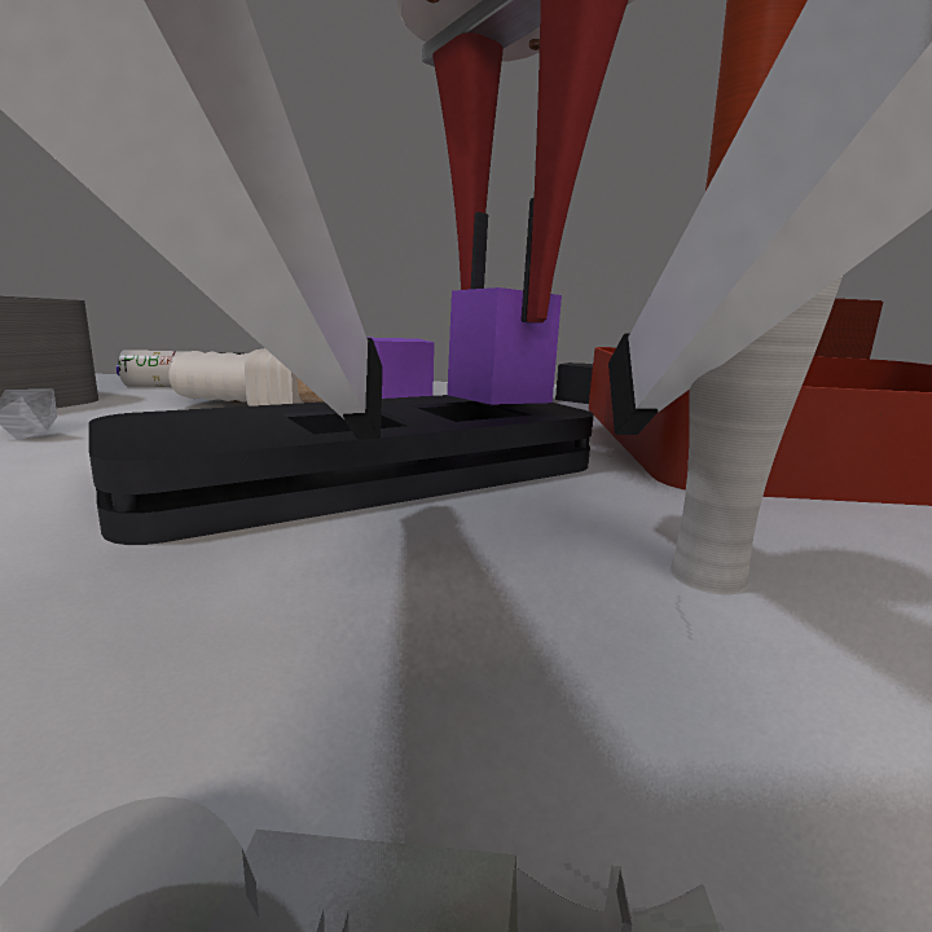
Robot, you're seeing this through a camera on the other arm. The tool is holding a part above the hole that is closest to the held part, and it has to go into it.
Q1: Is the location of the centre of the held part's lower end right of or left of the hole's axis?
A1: Right
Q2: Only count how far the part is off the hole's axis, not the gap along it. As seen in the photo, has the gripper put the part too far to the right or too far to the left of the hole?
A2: It has put it too far to the right.
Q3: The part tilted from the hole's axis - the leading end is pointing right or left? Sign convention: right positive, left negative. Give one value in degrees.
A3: -1
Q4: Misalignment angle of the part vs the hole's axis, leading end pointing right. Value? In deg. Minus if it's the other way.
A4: -1
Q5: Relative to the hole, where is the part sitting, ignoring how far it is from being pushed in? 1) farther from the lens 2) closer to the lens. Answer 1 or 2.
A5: 1
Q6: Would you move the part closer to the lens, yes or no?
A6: Yes
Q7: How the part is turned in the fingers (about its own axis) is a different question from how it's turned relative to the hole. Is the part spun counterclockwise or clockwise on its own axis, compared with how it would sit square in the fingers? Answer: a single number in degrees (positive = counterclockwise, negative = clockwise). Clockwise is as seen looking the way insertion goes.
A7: -1
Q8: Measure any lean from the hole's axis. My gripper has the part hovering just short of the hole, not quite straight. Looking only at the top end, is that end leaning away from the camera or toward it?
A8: Away from the camera.
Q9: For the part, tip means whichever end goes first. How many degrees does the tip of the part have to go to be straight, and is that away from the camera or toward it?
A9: 3°, away from the camera
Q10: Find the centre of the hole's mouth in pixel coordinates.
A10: (469, 410)
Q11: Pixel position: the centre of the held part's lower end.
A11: (498, 398)
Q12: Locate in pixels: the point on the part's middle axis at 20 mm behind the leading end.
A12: (502, 341)
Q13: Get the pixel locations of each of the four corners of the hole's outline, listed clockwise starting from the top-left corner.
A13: (412, 405), (480, 401), (529, 414), (456, 421)
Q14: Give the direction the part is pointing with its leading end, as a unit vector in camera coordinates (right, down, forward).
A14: [-0.05, 0.97, 0.23]
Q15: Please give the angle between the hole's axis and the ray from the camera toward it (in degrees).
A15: 80
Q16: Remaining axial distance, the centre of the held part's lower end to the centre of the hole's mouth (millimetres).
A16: 2.8 mm
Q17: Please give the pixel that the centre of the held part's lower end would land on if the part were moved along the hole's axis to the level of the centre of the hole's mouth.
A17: (498, 406)
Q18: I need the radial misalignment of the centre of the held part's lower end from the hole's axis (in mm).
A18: 14.2
